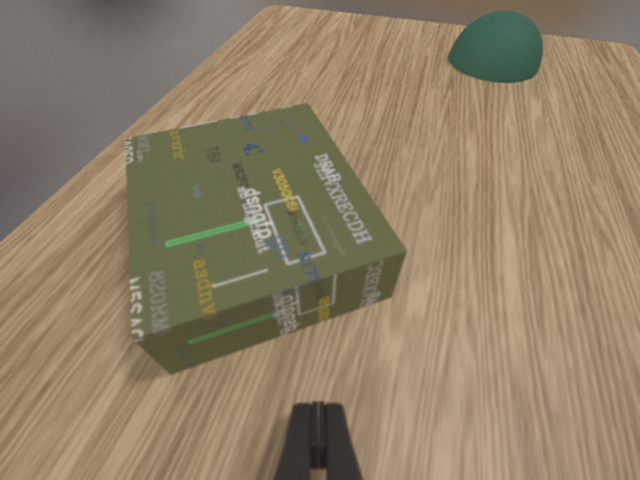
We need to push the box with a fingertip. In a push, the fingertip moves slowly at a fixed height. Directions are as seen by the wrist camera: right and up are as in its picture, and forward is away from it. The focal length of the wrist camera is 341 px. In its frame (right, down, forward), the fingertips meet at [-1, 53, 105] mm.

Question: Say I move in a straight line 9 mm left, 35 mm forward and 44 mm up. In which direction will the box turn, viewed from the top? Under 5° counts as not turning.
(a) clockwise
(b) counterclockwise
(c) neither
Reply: b

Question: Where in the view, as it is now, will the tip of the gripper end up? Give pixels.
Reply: [297, 261]
